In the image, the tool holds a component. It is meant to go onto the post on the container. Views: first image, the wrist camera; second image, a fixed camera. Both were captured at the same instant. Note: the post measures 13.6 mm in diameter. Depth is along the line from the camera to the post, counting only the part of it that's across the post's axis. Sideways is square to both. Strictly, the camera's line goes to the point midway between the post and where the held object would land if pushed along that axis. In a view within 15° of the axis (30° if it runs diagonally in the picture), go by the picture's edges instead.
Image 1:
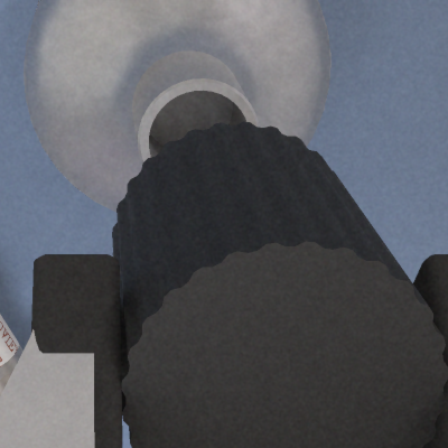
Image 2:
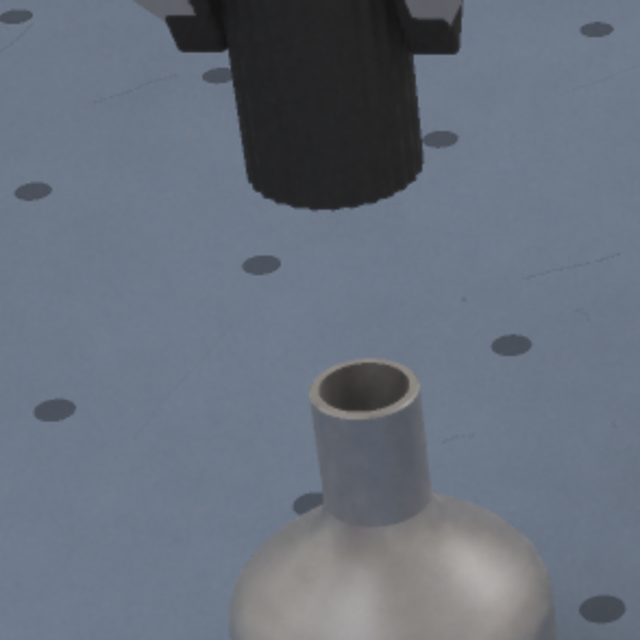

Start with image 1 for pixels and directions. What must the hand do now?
It's lined up and straight, so push it straight on.
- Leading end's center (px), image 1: (230, 239)
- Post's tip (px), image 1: (199, 140)
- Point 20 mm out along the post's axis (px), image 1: (218, 197)
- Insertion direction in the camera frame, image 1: [0.00, -0.43, 0.90]
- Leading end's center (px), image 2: (335, 166)
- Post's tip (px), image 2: (364, 387)
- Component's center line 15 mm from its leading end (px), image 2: (320, 45)
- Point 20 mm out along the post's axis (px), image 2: (346, 242)
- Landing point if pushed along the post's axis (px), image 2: (363, 389)
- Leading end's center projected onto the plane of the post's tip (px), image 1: (198, 145)

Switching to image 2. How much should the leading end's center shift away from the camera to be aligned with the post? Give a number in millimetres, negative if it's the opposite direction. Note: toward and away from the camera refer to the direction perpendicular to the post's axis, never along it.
0.5

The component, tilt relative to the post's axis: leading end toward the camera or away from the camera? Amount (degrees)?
0°
